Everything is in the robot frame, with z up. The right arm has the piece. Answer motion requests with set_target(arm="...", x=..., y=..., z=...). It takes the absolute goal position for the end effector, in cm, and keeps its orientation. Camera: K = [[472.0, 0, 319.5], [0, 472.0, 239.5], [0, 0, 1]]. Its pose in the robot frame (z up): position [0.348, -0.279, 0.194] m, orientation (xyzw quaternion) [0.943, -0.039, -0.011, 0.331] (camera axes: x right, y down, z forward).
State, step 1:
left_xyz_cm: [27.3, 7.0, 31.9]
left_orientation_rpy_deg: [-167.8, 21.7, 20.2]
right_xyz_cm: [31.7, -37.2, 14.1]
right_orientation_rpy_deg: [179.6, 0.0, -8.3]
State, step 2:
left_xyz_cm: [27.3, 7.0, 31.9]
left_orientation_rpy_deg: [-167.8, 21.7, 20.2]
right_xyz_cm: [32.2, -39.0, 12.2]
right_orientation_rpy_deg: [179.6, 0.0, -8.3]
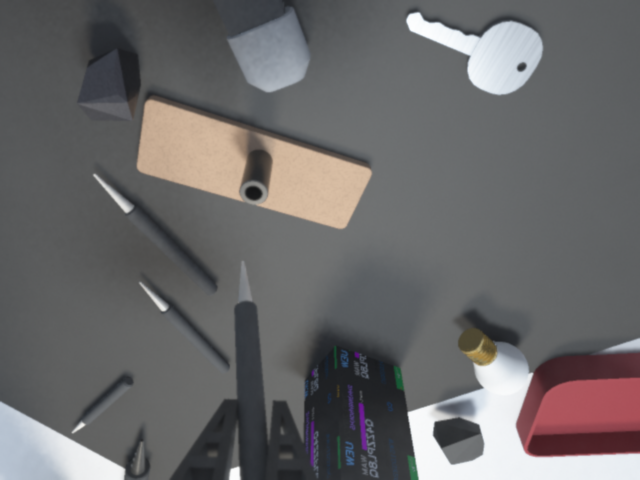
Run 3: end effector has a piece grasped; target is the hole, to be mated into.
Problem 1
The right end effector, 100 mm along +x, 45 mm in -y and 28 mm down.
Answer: set_target(arm="right", x=42.2, y=-43.5, z=9.4)
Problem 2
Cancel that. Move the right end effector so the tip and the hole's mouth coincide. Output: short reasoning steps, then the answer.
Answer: Now at [32.2, -39.0, 12.2]
Move by [0.2, 1.0, -3.1]
x: 32.2 + 0.2 = 32.4
y: -39.0 + 1.0 = -38.0
z: 12.2 - 3.1 = 9.1
So: set_target(arm="right", x=32.4, y=-38.0, z=9.1)
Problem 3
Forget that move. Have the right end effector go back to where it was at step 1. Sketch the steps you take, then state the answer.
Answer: Now at [32.2, -39.0, 12.2]
Move by [-0.5, 1.8, 1.9]
x: 32.2 - 0.5 = 31.7
y: -39.0 + 1.8 = -37.2
z: 12.2 + 1.9 = 14.1
So: set_target(arm="right", x=31.7, y=-37.2, z=14.1)
